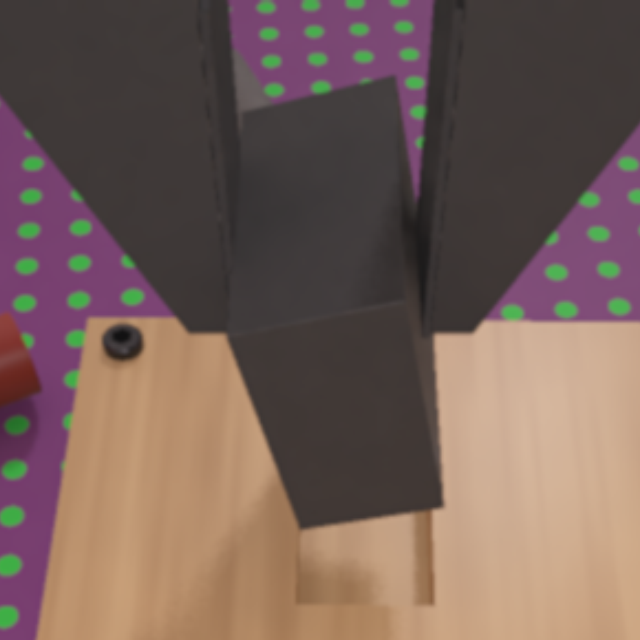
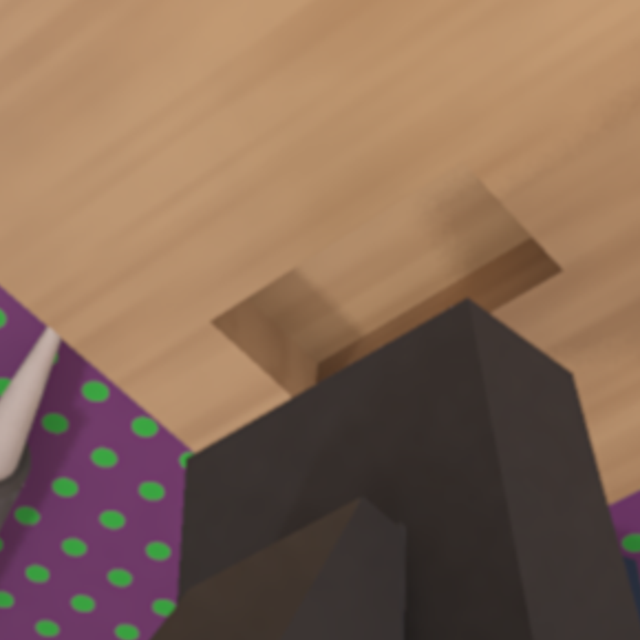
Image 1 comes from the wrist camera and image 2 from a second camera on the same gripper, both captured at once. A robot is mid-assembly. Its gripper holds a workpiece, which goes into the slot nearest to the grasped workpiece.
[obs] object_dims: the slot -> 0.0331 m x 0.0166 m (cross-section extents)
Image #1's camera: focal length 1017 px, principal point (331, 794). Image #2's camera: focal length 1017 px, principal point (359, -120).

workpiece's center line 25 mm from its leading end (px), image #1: (316, 201)
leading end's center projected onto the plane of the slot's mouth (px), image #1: (365, 493)
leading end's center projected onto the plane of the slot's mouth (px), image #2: (380, 297)
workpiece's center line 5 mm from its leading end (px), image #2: (382, 472)
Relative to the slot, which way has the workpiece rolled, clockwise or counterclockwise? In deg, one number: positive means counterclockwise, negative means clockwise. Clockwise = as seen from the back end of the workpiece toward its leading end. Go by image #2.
+1
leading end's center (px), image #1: (369, 409)
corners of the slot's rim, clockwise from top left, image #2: (209, 321), (462, 161), (564, 270), (312, 415)
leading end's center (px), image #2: (376, 414)
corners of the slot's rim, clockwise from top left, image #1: (302, 396), (428, 397), (435, 606), (295, 604)
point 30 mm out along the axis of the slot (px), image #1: (374, 287)
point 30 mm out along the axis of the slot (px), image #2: (372, 599)
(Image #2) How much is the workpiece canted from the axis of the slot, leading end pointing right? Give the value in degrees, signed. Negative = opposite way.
-7
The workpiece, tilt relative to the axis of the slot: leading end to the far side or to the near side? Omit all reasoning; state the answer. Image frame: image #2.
near side
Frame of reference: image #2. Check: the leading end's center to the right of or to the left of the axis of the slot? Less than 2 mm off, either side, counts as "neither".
neither
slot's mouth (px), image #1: (365, 495)
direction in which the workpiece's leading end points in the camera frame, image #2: [-0.08, -0.54, 0.84]
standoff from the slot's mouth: 13.9 mm
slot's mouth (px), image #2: (382, 296)
